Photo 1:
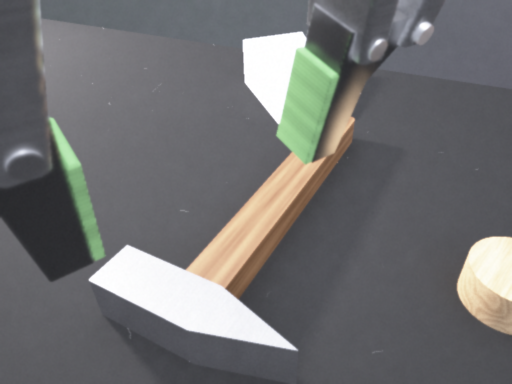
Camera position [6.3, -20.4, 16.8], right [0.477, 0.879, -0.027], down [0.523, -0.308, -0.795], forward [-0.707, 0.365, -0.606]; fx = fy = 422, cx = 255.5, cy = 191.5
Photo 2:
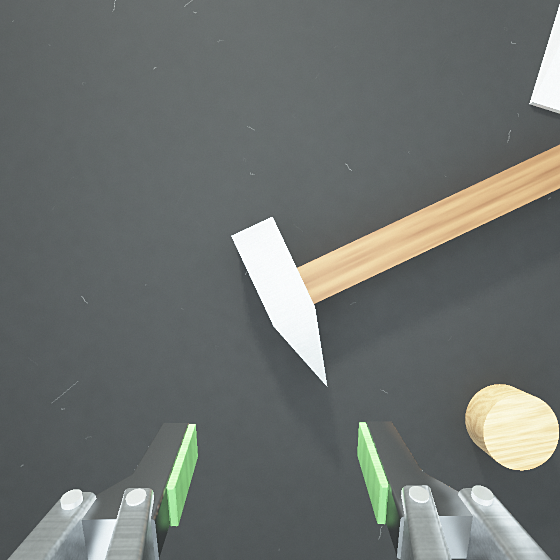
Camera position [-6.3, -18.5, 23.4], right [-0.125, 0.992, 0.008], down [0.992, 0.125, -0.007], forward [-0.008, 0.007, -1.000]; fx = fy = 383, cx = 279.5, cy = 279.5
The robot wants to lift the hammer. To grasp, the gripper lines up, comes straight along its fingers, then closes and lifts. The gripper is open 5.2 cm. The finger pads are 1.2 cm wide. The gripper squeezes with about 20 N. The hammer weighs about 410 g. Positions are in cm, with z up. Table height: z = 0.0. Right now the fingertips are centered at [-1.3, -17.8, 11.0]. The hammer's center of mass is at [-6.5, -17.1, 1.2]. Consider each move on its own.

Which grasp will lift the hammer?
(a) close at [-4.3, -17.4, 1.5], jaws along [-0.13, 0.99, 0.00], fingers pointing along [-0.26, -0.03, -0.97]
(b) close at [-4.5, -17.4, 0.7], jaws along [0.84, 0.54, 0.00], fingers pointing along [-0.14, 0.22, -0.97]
(a)

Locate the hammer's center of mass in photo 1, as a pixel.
[195, 292]
